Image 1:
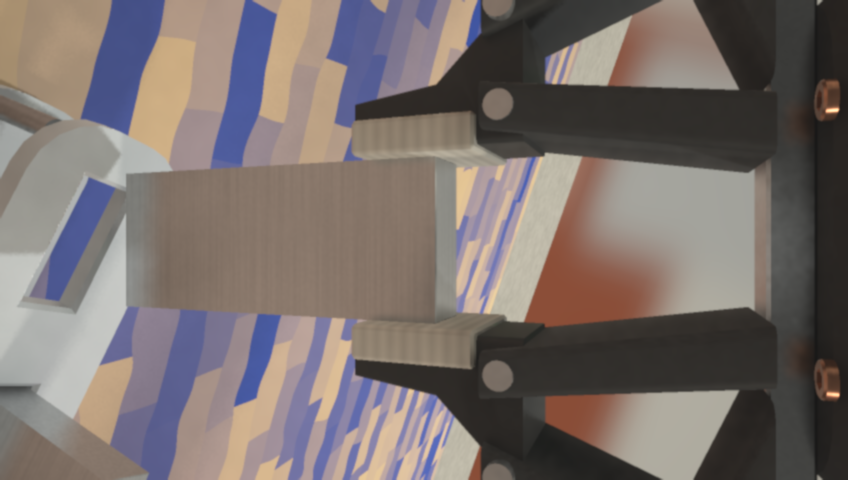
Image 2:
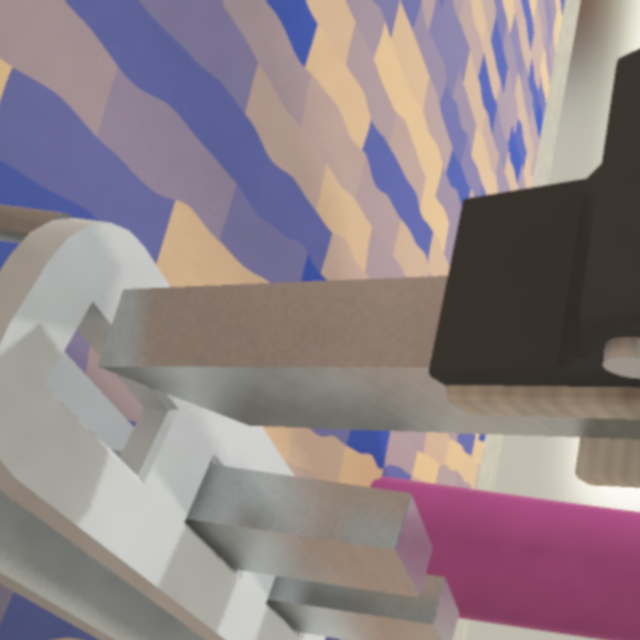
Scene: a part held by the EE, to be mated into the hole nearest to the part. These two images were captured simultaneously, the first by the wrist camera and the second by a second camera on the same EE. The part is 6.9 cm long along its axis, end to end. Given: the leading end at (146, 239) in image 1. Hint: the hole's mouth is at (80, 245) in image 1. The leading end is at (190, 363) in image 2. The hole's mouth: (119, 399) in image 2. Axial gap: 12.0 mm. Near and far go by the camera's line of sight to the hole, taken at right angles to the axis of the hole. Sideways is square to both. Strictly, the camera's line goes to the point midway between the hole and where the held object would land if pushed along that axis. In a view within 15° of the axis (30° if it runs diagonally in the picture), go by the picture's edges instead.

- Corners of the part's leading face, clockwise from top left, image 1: (125, 173), (166, 178), (166, 301), (125, 306)
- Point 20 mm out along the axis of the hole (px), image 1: (143, 279)
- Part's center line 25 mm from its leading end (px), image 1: (239, 239)
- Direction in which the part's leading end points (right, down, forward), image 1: [-0.93, 0.00, 0.37]
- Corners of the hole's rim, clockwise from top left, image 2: (92, 310), (174, 411), (143, 476), (50, 384)
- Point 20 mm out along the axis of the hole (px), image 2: (249, 418)
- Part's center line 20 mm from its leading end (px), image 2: (301, 363)
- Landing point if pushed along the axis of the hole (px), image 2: (111, 352)
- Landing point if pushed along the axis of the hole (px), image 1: (109, 221)
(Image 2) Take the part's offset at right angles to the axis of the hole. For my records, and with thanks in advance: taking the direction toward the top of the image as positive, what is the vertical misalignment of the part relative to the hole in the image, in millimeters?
+6.7 mm
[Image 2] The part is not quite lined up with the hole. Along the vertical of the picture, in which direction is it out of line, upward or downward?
Upward
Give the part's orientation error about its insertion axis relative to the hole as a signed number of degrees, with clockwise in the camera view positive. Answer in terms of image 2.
-14°
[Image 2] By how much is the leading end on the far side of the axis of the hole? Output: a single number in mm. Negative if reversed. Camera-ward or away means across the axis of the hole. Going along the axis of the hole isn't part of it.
-4.3
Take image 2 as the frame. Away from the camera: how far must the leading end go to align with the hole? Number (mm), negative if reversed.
4.3
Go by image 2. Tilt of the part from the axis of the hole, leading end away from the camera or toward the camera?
Away
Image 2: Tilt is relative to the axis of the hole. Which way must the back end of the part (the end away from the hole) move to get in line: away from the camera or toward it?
Away from the camera
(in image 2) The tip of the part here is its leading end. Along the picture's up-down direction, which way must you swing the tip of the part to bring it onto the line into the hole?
Upward
